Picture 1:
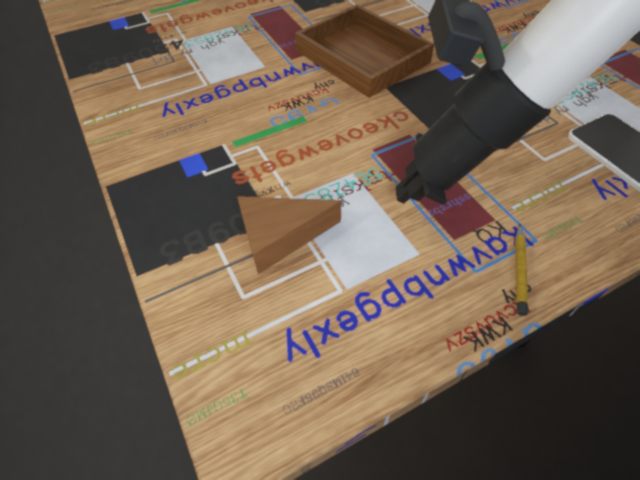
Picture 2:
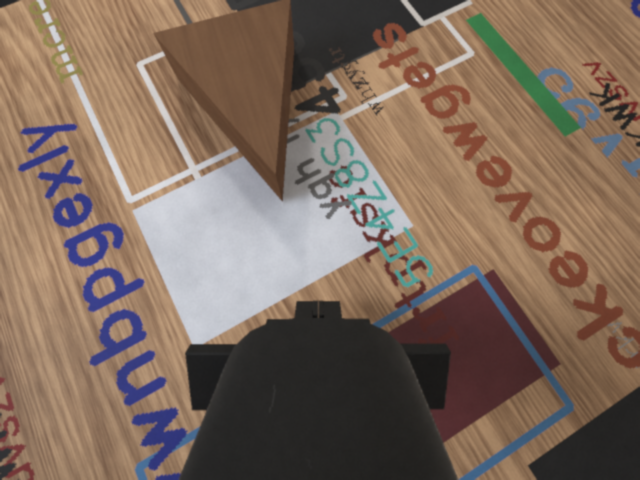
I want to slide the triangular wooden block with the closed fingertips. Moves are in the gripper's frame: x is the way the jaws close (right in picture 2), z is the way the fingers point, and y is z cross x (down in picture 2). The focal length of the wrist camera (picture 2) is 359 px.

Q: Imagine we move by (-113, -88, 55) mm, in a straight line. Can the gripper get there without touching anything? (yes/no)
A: yes
